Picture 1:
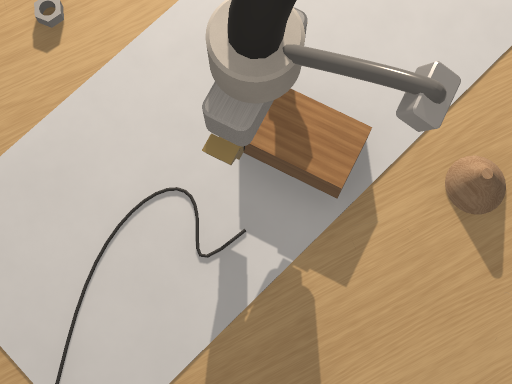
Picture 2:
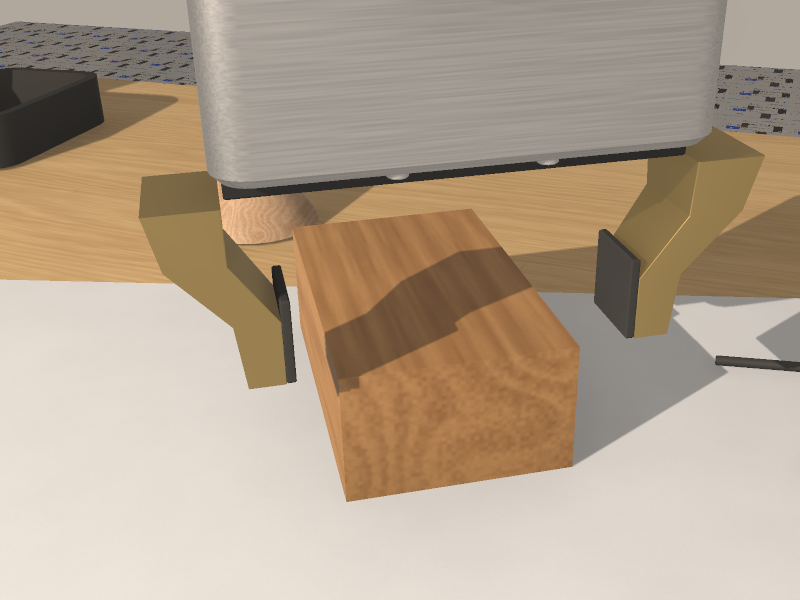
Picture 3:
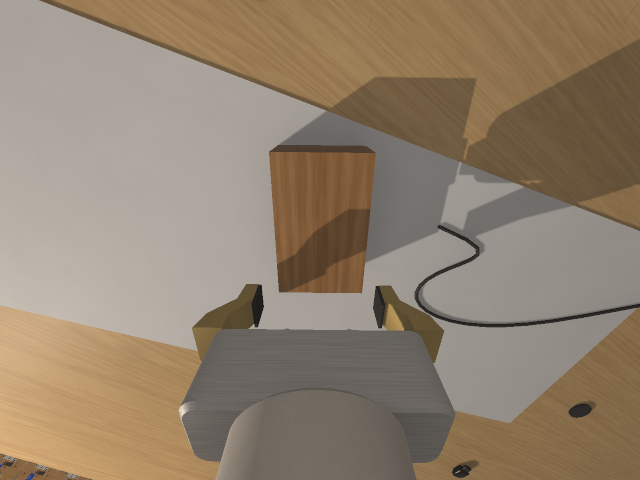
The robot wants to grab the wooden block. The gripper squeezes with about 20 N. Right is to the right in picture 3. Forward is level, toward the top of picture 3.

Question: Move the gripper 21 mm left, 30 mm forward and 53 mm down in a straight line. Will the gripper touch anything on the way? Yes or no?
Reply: Yes
